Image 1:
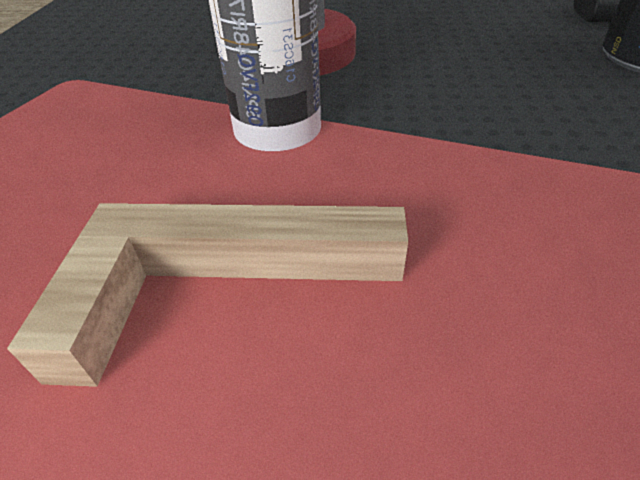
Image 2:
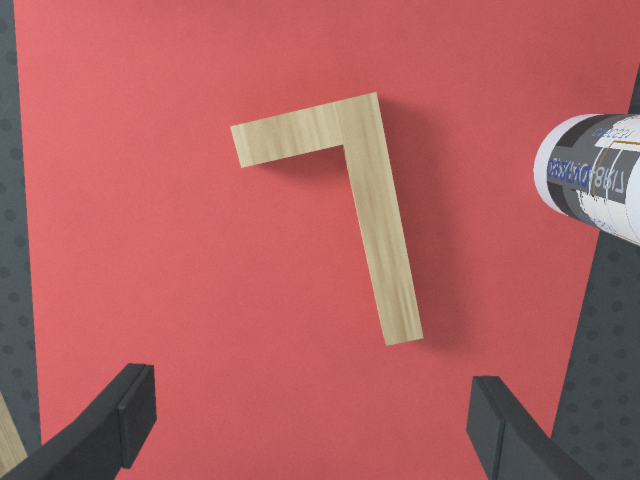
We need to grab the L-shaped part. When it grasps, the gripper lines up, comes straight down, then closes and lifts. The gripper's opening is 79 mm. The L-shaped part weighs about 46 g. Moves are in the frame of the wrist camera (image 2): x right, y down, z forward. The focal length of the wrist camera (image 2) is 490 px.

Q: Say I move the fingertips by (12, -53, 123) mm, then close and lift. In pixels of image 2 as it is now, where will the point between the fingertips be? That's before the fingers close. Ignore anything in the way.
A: (339, 214)

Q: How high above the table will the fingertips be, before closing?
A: 13 mm

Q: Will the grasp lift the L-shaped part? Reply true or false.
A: true

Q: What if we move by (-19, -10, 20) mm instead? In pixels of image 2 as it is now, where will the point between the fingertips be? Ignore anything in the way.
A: (249, 341)

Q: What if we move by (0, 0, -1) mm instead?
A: (312, 398)
